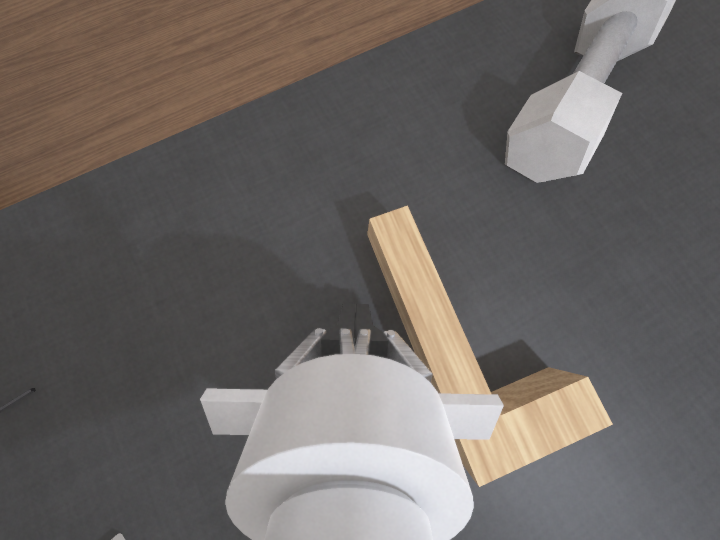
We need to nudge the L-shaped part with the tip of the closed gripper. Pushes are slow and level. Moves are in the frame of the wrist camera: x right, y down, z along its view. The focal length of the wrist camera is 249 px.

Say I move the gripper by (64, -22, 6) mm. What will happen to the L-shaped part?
It slides, and turns clockwise by about 20° (seen from above).

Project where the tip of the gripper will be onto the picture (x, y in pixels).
(443, 284)

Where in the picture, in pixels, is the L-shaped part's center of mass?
(458, 350)

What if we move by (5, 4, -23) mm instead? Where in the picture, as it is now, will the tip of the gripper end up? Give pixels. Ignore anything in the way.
(363, 329)
